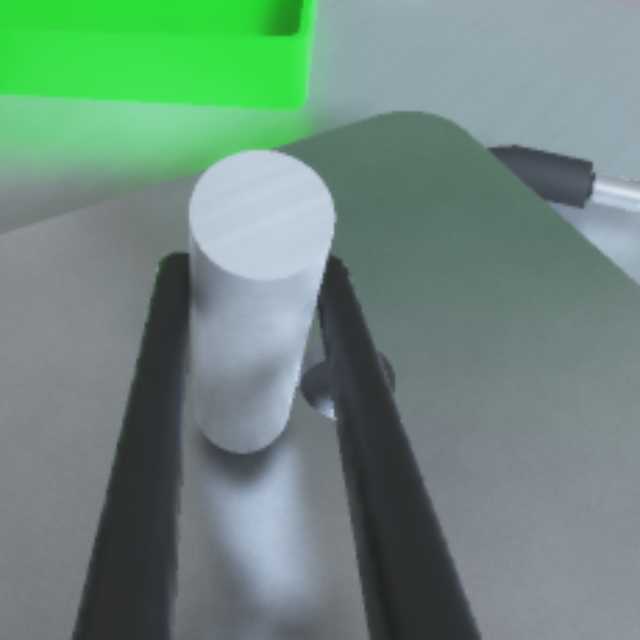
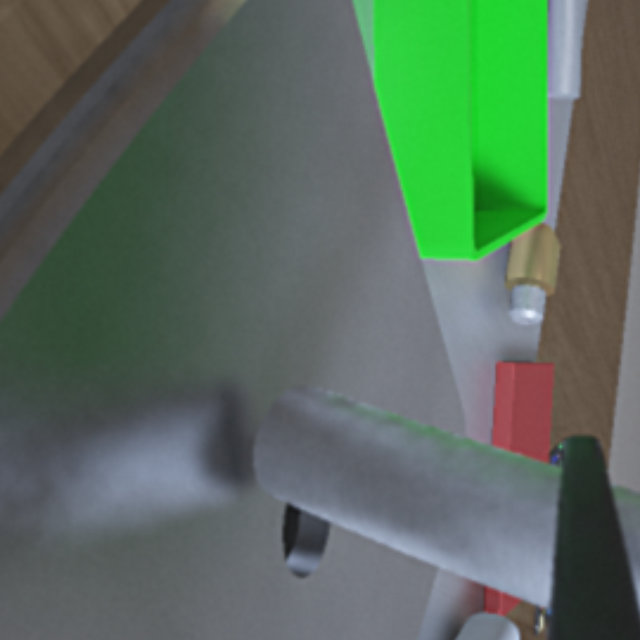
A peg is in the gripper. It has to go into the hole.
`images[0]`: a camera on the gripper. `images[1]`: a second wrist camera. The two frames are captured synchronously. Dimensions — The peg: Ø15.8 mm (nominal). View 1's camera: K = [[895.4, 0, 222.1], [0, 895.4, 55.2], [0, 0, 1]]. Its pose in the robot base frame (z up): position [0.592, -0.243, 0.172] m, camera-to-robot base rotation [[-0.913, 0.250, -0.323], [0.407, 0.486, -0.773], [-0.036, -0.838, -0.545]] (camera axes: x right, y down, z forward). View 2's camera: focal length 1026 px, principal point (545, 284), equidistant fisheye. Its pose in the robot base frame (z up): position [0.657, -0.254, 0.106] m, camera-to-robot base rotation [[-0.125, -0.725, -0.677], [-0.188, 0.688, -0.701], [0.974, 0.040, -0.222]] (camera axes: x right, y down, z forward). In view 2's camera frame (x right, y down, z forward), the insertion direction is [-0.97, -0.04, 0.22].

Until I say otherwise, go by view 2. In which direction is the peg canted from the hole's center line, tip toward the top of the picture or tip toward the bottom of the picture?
up

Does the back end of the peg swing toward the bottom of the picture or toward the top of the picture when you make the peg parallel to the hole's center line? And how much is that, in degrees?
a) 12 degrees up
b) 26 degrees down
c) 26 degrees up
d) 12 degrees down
a

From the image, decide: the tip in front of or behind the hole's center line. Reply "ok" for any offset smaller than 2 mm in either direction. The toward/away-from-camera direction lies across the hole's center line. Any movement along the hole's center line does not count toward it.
in front

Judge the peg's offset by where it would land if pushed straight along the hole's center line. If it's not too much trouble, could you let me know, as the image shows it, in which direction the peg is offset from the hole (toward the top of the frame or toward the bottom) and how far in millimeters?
Toward the top of the frame, 11.1 mm

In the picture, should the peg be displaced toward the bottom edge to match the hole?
Yes

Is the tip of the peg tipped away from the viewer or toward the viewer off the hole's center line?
away
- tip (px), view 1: (241, 402)
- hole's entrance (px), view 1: (346, 377)
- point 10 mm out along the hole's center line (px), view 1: (348, 339)
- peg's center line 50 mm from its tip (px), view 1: (256, 266)
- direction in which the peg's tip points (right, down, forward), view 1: [-0.02, 0.63, 0.78]
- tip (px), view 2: (295, 442)
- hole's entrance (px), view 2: (307, 522)
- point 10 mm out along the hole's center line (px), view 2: (369, 530)
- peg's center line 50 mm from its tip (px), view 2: (631, 563)
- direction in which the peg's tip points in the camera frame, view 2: [-0.86, -0.19, 0.48]
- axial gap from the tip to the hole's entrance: 4.4 mm
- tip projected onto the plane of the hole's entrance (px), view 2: (266, 438)
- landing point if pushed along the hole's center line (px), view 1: (242, 418)
